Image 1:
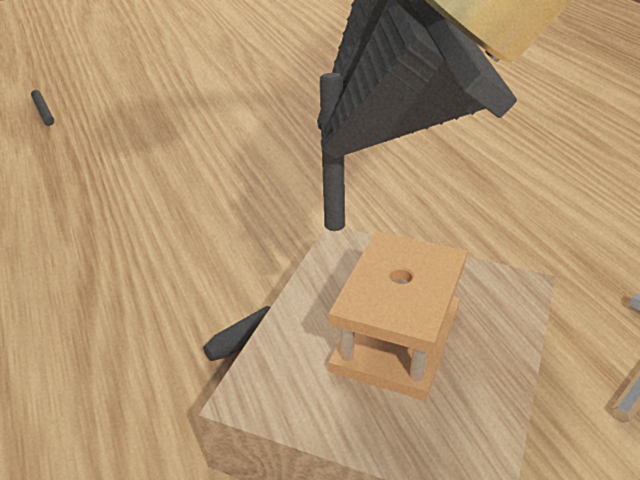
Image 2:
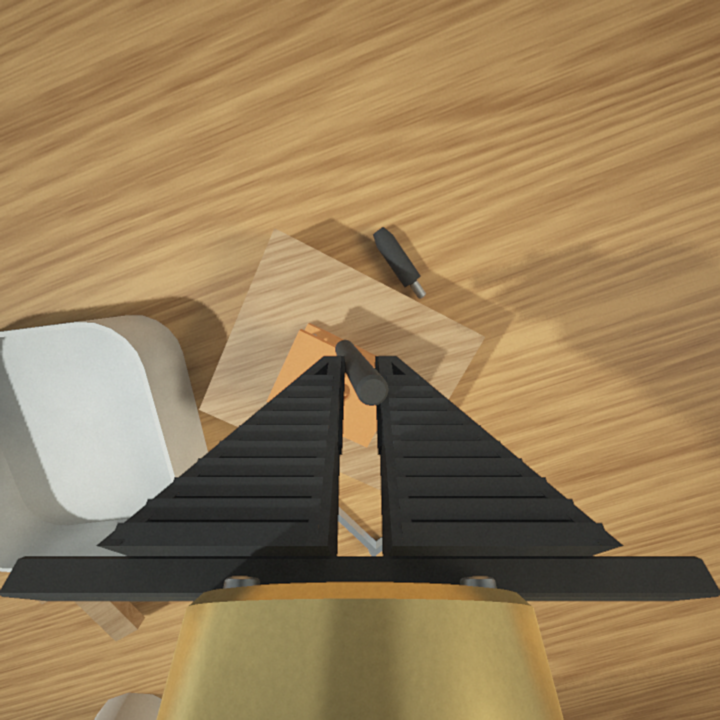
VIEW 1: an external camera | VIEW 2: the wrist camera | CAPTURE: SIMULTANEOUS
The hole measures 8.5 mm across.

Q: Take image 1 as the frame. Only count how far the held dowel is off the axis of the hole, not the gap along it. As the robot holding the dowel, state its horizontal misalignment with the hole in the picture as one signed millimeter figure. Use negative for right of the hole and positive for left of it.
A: +24.8 mm
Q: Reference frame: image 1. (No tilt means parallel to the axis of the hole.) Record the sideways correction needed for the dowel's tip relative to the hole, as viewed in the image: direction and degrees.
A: Left, 2°
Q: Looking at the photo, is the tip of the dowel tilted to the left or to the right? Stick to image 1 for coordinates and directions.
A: To the right.
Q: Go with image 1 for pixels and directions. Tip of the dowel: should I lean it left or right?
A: Left.
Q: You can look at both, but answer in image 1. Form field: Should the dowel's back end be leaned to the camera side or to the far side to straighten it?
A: The back end should be leaned 9° to the camera side.
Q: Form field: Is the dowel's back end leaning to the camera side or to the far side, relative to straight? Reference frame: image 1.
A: The back end leans 9° to the far side.
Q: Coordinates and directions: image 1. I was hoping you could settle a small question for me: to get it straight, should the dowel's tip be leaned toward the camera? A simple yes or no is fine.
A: No
